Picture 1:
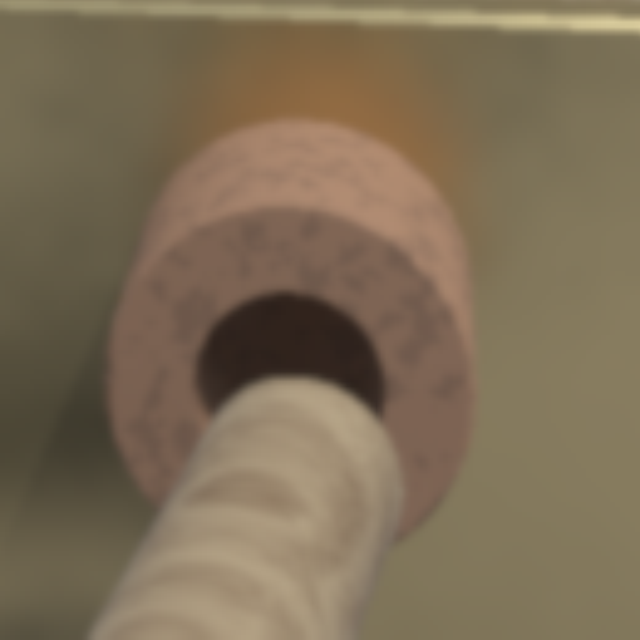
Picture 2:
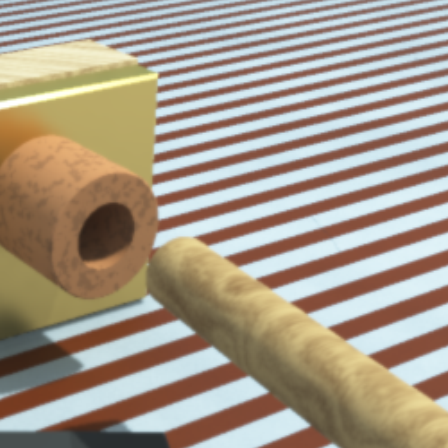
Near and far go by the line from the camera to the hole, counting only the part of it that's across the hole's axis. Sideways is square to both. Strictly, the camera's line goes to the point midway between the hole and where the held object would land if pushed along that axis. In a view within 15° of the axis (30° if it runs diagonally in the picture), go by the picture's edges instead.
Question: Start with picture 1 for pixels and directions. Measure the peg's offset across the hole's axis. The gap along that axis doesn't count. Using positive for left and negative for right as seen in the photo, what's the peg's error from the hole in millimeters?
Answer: -2 mm
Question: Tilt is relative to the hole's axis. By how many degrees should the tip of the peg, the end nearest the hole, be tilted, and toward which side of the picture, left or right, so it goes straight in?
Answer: 7.3° to the left
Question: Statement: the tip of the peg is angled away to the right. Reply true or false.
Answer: true
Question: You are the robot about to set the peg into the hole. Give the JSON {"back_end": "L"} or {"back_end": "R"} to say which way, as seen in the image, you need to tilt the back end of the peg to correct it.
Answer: {"back_end": "R"}
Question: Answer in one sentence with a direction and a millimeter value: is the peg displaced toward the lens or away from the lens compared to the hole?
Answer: It is displaced 1 mm toward the lens.
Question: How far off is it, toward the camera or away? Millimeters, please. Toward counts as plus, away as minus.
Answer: +1 mm
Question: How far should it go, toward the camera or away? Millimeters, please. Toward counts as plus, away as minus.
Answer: -1 mm
